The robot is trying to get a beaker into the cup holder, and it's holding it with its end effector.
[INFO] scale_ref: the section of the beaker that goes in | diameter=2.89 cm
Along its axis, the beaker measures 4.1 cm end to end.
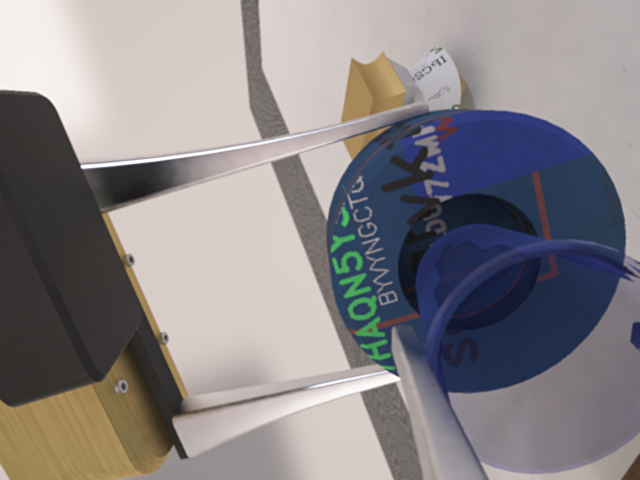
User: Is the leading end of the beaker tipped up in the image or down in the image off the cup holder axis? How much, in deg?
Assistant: 0.0 deg

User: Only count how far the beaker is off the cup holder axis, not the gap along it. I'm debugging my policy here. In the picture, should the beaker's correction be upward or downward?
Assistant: Upward

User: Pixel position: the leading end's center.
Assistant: [474, 281]

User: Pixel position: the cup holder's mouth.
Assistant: [469, 264]

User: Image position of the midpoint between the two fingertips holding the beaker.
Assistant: [521, 334]

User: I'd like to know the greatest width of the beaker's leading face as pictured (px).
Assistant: 120 px

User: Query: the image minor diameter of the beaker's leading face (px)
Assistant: 107 px

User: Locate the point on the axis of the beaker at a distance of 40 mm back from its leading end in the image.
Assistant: [550, 364]

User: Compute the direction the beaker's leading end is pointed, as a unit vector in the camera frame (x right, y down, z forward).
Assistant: [-0.02, -0.27, 0.96]

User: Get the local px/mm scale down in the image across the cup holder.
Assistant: 3.8

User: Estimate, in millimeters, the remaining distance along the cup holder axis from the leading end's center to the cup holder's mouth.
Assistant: 4 mm

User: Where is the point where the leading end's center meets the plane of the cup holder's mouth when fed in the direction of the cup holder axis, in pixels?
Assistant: [468, 274]

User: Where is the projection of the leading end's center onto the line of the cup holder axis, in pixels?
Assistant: [475, 270]

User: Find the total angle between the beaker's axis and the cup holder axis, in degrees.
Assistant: 0.1 deg
